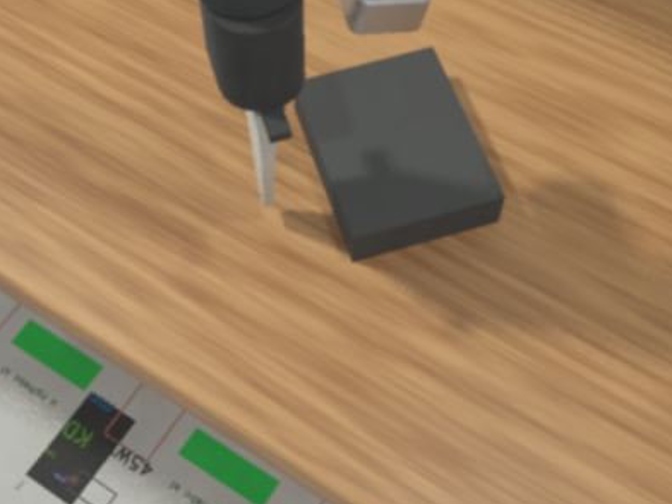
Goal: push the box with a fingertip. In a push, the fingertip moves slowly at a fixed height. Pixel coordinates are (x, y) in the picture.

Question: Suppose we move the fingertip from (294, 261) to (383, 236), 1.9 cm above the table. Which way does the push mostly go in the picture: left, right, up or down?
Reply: right

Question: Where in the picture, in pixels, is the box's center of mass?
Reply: (393, 150)

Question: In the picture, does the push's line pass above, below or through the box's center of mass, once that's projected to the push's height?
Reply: Below it

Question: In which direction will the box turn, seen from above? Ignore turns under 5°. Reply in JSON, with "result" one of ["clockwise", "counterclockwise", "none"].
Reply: {"result": "counterclockwise"}
